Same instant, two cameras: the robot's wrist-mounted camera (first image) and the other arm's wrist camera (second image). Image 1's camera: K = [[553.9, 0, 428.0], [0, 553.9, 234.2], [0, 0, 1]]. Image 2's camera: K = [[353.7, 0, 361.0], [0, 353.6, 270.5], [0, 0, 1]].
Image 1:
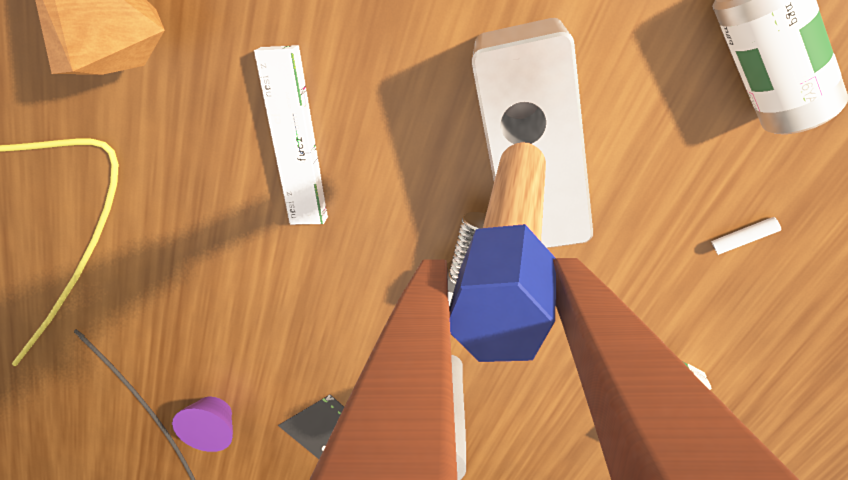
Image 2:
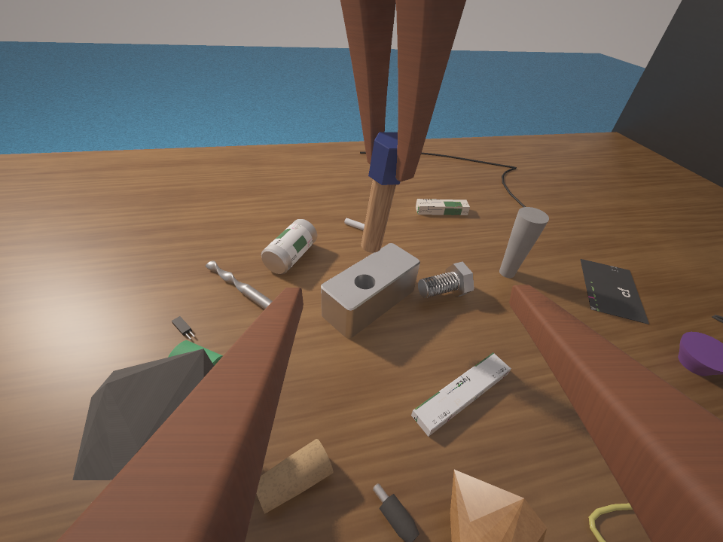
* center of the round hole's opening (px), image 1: (523, 124)
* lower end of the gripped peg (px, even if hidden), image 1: (522, 163)
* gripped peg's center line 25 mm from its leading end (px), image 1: (518, 193)
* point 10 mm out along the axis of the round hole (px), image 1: (524, 131)
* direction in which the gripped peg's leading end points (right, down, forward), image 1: [0.20, -0.50, 0.84]
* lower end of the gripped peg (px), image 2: (370, 246)
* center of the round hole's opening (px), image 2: (364, 281)
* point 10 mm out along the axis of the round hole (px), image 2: (365, 273)
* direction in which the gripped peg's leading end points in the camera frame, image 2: [-0.13, 0.68, 0.72]
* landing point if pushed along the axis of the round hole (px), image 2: (367, 282)
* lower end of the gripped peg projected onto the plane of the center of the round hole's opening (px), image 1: (518, 127)

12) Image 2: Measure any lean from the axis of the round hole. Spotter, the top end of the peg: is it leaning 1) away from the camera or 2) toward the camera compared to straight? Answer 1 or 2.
2

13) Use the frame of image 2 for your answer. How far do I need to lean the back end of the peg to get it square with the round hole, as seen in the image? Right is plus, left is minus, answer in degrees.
-5°

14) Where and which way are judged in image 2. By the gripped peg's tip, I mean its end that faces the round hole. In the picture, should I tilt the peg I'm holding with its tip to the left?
No
